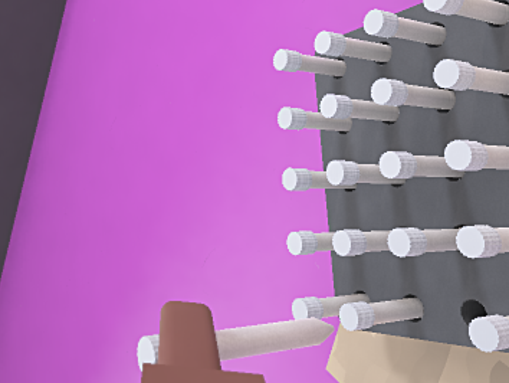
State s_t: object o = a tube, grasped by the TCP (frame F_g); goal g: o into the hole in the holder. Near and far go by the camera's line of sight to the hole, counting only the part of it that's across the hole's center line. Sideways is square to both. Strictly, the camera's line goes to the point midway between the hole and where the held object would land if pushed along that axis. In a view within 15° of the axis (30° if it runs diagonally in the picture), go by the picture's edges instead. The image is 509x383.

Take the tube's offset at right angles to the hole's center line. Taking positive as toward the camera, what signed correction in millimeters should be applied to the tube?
-1 mm
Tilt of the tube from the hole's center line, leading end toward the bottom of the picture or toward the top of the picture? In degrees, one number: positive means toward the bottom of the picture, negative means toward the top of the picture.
0.0
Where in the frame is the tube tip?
[332, 328]
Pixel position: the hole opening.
[473, 314]
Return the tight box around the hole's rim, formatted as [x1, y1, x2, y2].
[460, 299, 487, 329]
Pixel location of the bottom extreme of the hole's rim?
[478, 329]
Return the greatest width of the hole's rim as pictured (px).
32 px
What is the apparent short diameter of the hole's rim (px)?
24 px
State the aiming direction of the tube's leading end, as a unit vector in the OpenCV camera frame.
[0.86, 0.09, 0.50]
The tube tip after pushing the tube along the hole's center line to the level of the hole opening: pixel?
[474, 307]
